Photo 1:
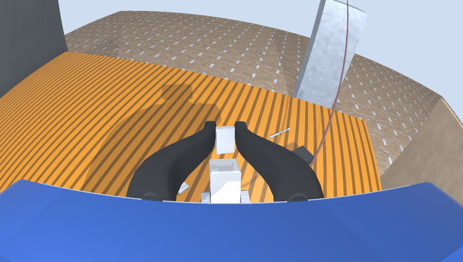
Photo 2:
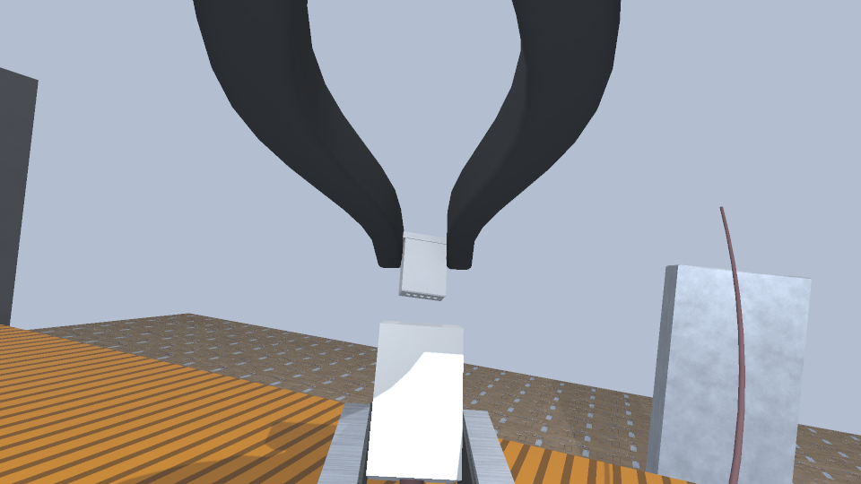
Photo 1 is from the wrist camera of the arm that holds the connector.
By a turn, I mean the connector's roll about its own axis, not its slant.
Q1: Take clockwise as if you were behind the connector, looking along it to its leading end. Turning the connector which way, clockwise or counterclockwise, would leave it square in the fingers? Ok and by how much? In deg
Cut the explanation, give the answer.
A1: 16.4° clockwise

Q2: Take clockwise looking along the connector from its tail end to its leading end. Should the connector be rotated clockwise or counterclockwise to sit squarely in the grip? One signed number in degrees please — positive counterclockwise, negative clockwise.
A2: -16.4

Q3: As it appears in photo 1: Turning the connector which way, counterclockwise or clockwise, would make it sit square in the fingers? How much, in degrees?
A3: 16.4° clockwise

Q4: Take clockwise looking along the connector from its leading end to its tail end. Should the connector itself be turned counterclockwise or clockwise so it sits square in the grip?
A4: counterclockwise
